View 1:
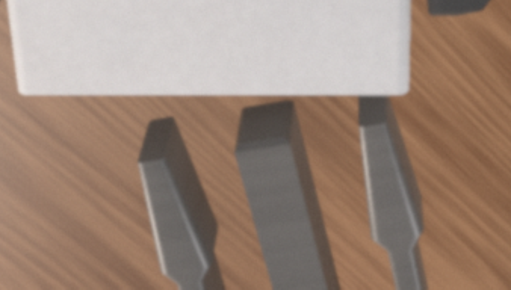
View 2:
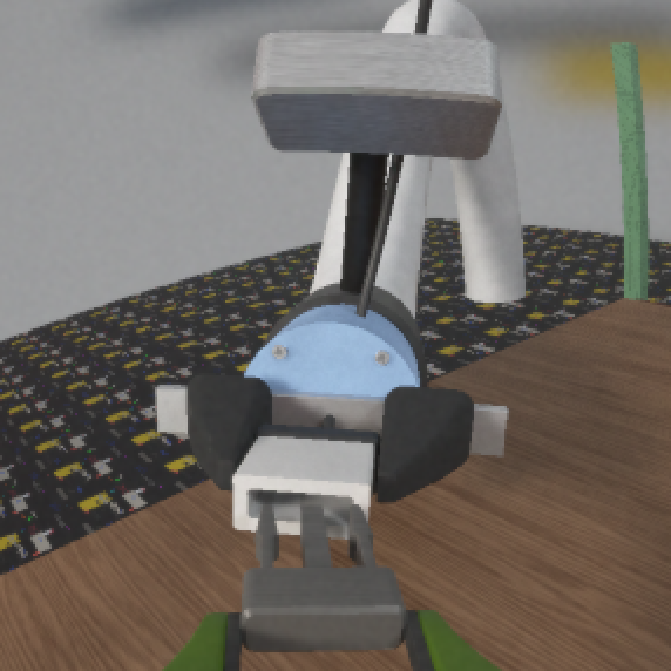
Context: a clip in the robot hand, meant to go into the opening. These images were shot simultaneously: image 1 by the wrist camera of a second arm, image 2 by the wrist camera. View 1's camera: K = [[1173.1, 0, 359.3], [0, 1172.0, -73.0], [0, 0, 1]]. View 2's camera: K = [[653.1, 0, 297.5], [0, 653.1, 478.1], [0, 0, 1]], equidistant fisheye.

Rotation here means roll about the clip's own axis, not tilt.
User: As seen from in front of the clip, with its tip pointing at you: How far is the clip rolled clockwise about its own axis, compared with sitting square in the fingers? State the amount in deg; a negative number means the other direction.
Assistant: 0.0
